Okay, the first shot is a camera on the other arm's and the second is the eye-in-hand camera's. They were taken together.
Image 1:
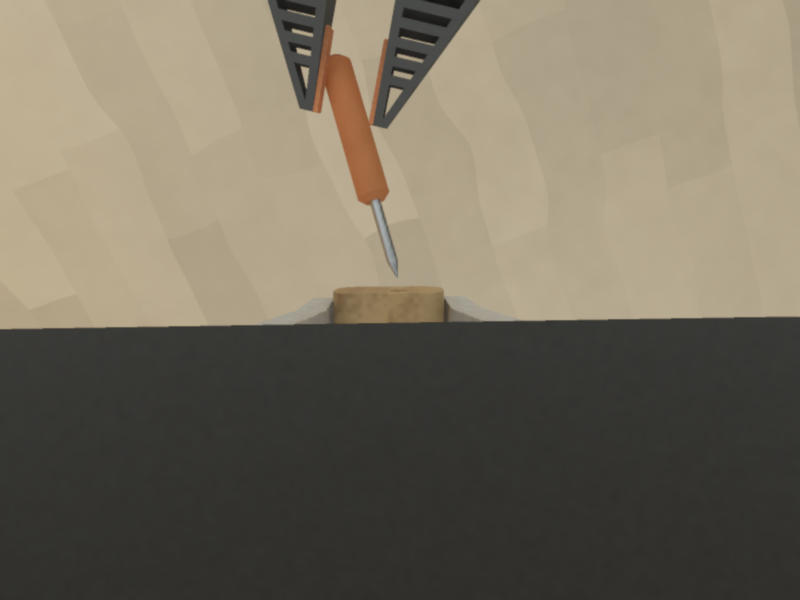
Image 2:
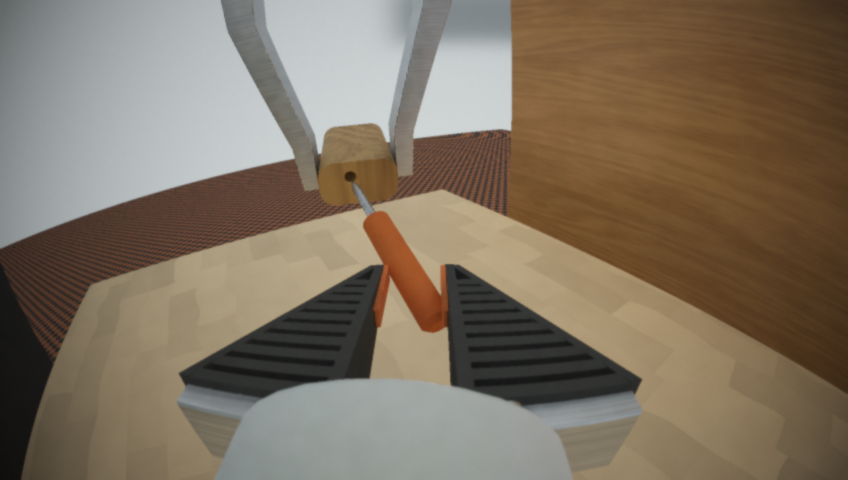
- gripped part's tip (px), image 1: [397, 277]
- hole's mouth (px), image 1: [399, 290]
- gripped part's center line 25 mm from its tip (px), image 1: [376, 205]
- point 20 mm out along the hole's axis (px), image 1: [398, 228]
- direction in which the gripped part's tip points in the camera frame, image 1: [0.28, 0.96, -0.10]
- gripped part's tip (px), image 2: [351, 181]
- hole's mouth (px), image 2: [350, 177]
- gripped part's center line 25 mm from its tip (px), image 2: [372, 216]
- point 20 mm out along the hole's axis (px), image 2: [351, 197]
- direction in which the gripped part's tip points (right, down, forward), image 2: [-0.47, -0.67, 0.58]
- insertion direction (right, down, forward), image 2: [-0.21, -0.55, 0.81]
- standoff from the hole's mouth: 4.3 mm
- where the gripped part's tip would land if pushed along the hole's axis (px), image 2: [351, 177]
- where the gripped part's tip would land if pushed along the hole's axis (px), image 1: [397, 290]
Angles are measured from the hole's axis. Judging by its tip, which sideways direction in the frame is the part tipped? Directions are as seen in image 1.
Right
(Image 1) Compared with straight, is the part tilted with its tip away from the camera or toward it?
It's tilted with its tip toward the camera.
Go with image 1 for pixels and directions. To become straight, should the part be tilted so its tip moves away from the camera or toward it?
It should be tilted so its tip moves away from the camera.
